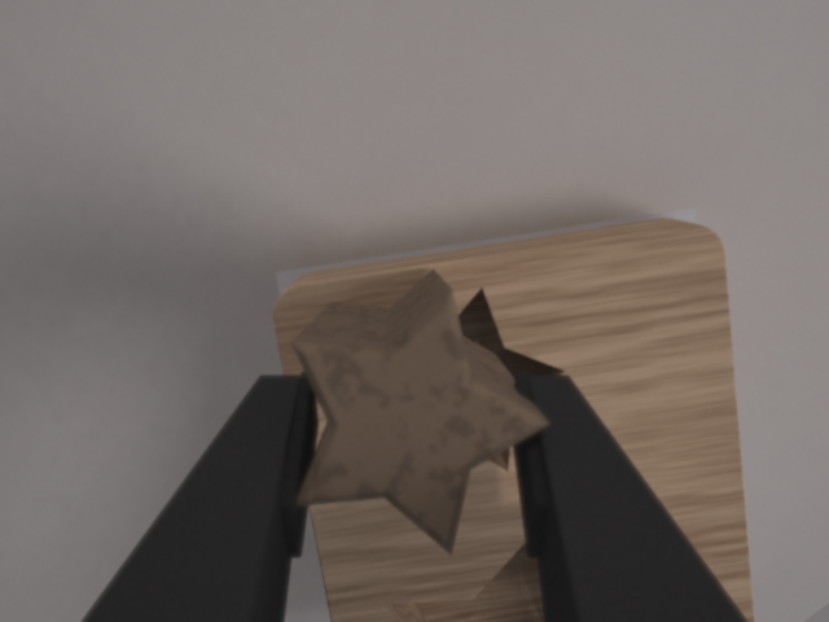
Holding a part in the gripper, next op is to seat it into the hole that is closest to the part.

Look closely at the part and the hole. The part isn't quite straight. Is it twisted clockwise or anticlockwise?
clockwise

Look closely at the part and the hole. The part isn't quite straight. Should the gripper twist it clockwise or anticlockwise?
anticlockwise

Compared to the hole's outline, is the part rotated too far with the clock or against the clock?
with

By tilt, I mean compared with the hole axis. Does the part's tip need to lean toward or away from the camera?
It needs to lean toward the camera.

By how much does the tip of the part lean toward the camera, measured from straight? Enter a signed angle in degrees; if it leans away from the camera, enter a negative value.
-5°

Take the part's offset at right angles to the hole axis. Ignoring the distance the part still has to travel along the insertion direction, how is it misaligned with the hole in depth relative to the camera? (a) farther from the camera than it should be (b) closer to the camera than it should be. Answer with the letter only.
b

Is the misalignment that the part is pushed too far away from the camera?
No

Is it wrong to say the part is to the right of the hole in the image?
Yes

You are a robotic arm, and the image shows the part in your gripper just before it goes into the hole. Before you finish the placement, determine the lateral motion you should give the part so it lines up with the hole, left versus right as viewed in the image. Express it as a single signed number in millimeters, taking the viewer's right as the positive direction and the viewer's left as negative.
+12.2 mm
